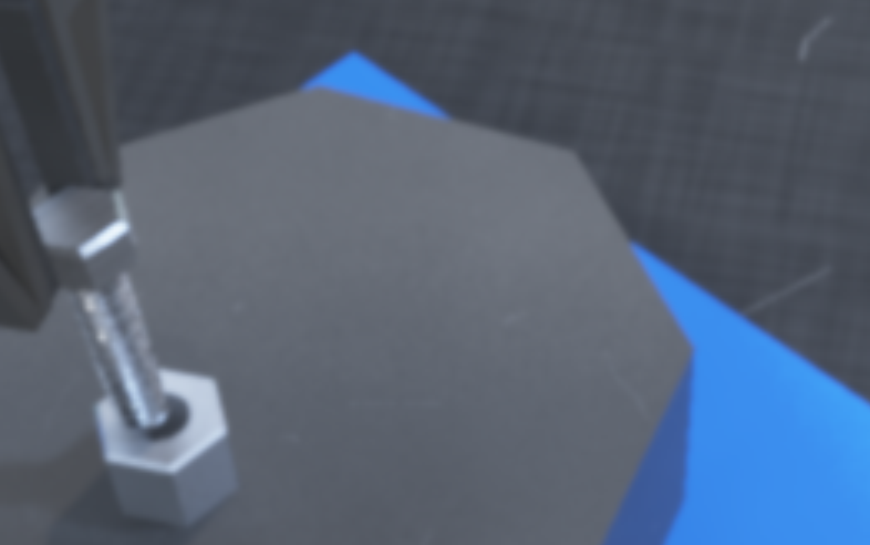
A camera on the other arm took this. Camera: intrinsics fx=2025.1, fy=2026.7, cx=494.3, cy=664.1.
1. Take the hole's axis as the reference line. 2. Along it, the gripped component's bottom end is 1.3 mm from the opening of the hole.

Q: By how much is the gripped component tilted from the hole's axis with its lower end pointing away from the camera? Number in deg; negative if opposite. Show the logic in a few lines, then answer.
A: If it were straight, the gripped component would be seen about 41° from end-on
It's seen about 46° from end-on
Its top leans 46 - 41 = 5° farther from the camera, so its lower end points closer to the camera
Answer: -5

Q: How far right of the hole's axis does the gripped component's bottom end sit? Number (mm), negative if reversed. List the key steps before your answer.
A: Lower end at (142, 411), hole at (159, 416)
Gap along the axis ≈ 1.3 mm
Pushed straight in, it lands at (144, 420)
Its miss has a component of 15.1 px left
Scale that way ≈ 11.35 px/mm
Offset = 15.1 / 11.35 = 1.3 mm
Answer: -1.3

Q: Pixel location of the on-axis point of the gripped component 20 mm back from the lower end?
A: (82, 239)

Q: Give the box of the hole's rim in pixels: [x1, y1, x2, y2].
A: [127, 391, 191, 441]

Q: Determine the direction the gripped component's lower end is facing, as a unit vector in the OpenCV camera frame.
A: [0.10, 0.59, 0.80]

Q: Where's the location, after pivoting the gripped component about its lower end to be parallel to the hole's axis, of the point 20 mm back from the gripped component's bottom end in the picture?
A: (95, 250)
